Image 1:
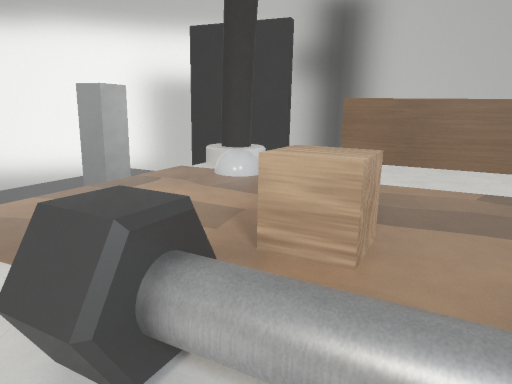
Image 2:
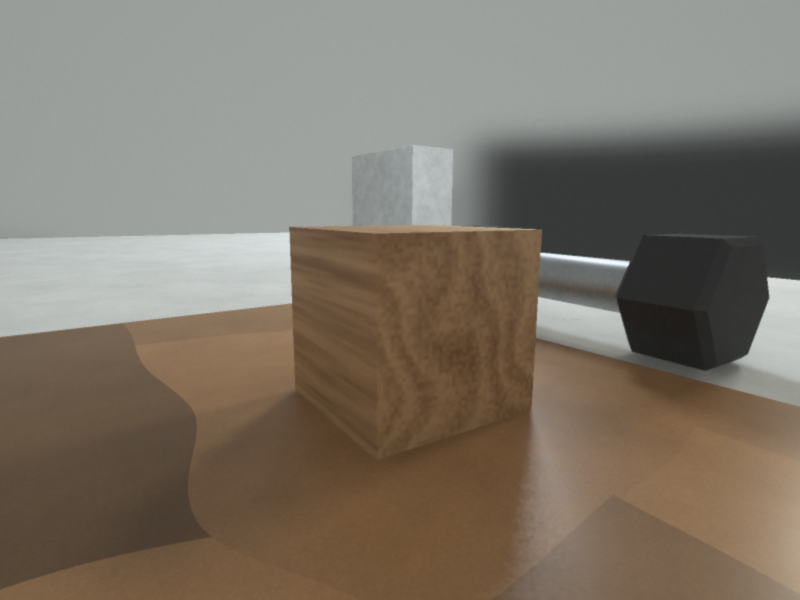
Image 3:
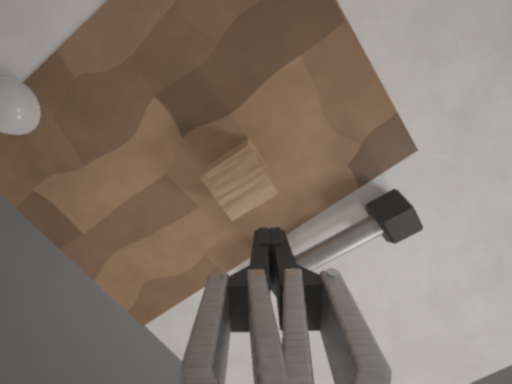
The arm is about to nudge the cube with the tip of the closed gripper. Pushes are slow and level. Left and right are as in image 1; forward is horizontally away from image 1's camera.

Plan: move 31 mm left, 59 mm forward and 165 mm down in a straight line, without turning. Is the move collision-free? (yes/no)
no
